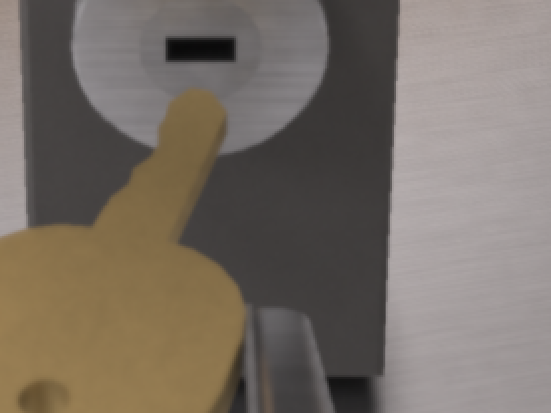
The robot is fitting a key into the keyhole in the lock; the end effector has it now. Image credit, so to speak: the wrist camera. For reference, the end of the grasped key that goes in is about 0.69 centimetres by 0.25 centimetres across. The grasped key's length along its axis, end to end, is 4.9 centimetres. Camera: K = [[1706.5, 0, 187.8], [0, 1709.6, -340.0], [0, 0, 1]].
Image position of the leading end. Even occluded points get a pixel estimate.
(200, 100)
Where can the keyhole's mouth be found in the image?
(200, 49)
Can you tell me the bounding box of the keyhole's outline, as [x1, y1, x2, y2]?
[165, 36, 235, 61]
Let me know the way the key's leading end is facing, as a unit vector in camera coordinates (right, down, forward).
[0.27, -0.31, 0.91]
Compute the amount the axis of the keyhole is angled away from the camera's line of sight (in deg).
31
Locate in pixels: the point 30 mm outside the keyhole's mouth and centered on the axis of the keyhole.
(202, 231)
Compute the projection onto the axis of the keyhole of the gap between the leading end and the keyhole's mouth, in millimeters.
10
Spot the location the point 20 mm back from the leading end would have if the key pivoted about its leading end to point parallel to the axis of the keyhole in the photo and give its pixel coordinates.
(202, 228)
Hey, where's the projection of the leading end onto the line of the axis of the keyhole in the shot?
(200, 101)
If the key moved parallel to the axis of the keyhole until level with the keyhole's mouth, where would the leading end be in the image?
(200, 48)
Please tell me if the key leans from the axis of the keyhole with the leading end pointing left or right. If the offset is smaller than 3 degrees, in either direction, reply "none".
Right
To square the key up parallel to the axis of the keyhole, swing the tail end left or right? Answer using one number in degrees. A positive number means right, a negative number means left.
+16
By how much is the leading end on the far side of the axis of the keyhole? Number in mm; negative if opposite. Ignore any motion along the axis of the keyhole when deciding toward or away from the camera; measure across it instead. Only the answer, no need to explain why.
0
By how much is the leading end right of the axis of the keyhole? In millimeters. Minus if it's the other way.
0
